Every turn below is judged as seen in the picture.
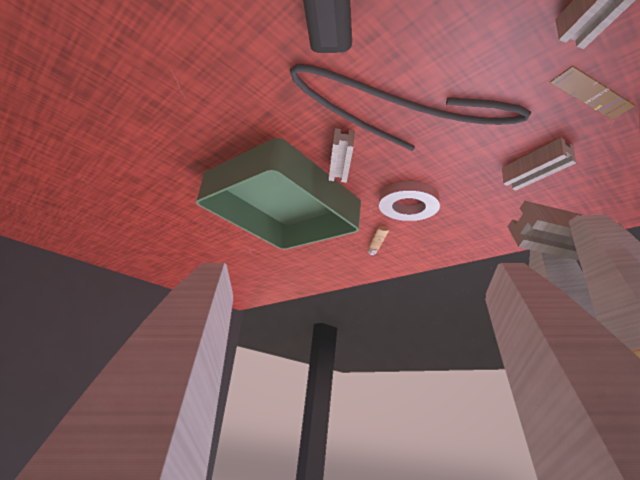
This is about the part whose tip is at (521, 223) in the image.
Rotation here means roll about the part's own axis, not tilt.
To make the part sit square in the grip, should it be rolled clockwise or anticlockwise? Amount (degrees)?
26.3° clockwise

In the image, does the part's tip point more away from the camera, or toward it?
Toward
